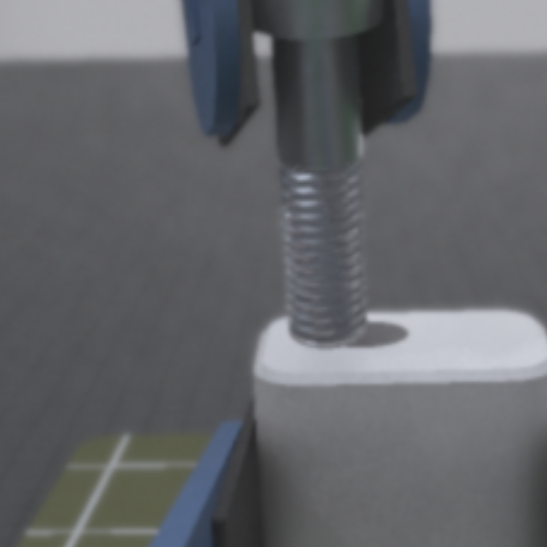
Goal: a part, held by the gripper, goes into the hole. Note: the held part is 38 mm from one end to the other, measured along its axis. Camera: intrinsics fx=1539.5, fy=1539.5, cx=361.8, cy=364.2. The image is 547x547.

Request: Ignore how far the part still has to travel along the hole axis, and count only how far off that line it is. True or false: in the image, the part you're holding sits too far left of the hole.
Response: True
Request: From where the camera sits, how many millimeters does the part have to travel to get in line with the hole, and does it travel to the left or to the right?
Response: 3.5 mm, to the right
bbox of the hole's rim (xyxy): [319, 321, 408, 347]
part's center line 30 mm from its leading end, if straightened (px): (318, 14)
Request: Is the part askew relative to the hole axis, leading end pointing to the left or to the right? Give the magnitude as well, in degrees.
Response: right, 1°
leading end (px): (328, 330)
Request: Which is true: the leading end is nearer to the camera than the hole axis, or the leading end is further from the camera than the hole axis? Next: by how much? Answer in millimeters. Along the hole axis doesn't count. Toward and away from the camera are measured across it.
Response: nearer, 5.5 mm
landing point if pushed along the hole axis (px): (328, 352)
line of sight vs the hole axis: 73°
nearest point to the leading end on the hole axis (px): (363, 313)
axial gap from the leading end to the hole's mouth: 2.2 mm
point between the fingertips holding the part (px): (312, 124)
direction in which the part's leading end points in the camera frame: [0.03, 0.87, 0.49]
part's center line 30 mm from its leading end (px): (313, 27)
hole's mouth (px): (364, 334)
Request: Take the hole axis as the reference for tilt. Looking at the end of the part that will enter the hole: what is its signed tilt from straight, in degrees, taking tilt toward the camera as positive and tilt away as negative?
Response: -11°
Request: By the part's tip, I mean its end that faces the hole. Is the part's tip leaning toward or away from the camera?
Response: It's leaning away from the camera.
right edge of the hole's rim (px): (409, 332)
